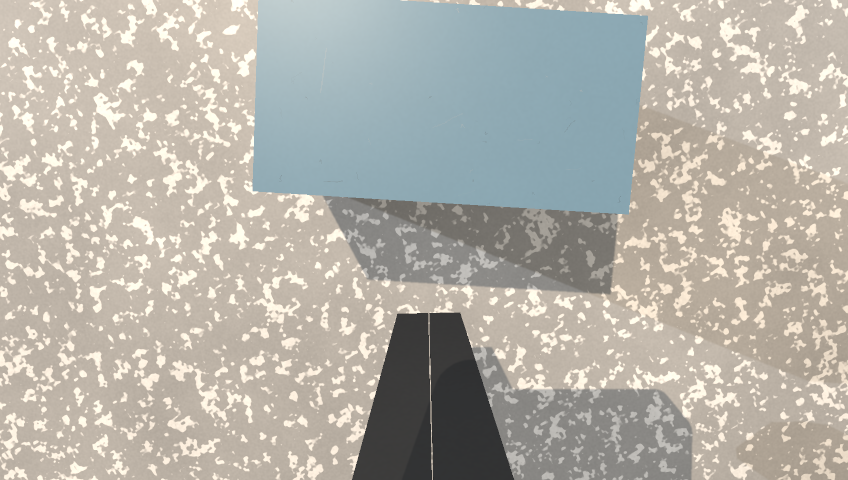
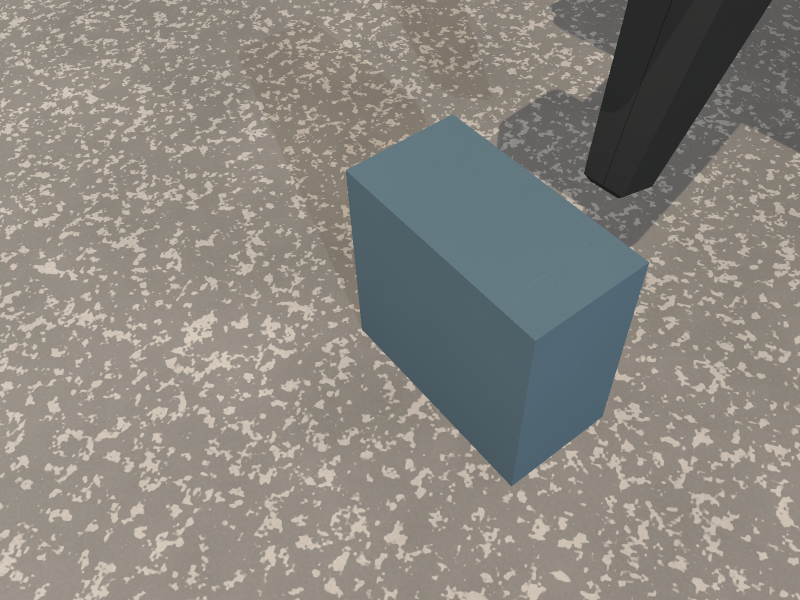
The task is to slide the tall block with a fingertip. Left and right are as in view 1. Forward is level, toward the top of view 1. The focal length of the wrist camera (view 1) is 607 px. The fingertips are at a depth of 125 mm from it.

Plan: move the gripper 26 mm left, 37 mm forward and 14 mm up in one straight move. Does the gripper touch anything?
Yes

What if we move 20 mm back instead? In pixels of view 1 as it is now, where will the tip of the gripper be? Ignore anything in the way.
(429, 433)

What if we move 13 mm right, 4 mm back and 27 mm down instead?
(481, 324)

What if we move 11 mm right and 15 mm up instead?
(489, 360)

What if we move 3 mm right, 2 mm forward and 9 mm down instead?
(444, 318)

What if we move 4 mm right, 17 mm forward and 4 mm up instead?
(449, 258)

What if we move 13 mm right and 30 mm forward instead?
(491, 194)

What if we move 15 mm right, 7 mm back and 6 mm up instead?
(505, 379)
